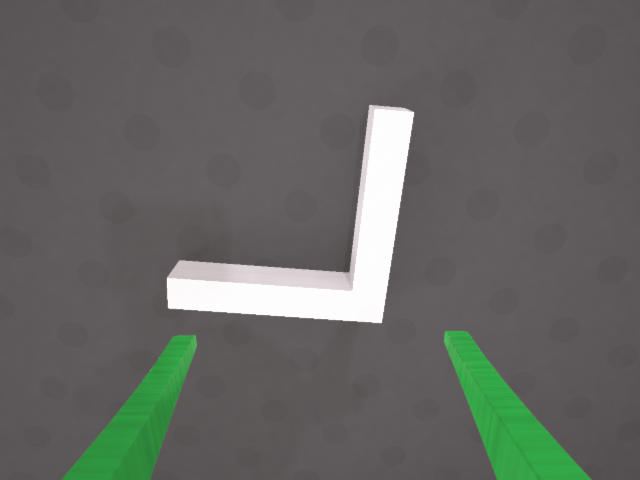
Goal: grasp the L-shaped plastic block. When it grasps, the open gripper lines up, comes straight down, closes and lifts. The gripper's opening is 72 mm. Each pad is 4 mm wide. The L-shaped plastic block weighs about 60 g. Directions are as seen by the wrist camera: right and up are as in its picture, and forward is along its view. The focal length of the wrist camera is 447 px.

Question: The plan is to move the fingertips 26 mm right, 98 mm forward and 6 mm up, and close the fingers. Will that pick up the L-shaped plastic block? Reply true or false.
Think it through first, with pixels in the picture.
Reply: Open fingertips: [300, 285] and [441, 283]
Their height above the table: 11 mm
Way in: a finger hits the L-shaped plastic block at [299, 291].
Answer: false
